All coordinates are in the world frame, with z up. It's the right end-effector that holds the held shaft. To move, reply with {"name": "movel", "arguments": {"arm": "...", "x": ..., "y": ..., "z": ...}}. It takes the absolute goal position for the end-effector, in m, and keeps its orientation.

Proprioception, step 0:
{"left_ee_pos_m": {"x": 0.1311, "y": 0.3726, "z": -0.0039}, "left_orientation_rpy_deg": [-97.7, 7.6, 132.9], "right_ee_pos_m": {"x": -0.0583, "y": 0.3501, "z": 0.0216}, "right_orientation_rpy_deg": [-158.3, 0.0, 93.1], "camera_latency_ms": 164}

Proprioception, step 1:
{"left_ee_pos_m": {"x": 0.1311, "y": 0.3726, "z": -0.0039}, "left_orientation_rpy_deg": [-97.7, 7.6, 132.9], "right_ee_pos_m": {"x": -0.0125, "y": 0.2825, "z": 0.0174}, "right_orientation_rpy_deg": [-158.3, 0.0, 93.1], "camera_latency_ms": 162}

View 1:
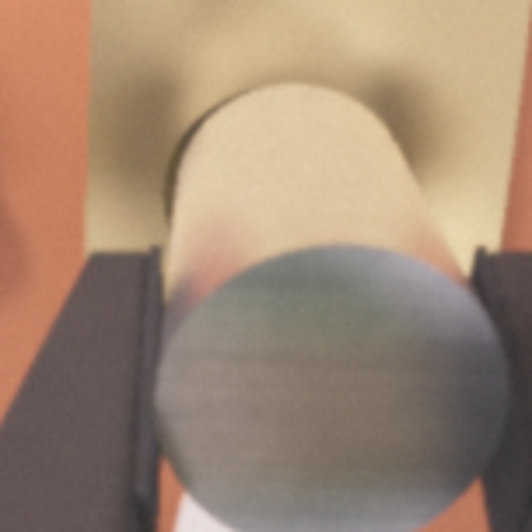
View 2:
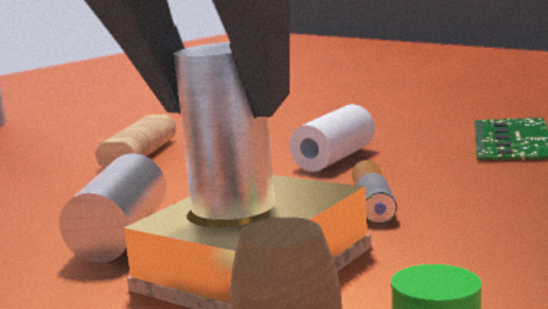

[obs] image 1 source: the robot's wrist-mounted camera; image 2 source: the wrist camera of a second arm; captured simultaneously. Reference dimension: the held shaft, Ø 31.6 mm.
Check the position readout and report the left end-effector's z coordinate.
-0.0039 m

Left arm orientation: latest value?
[-97.7, 7.6, 132.9]

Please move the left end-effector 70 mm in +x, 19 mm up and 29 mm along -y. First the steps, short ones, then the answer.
Now at {"x": 0.1311, "y": 0.3726, "z": -0.0039}
Move by {"x": 0.0700, "y": -0.0290, "z": 0.0190}
x: 0.1311 + 0.0700 = 0.2011
y: 0.3726 - 0.0290 = 0.3436
z: -0.0039 + 0.0190 = 0.0151
Answer: {"name": "movel", "arguments": {"arm": "left", "x": 0.2011, "y": 0.3436, "z": 0.0151}}
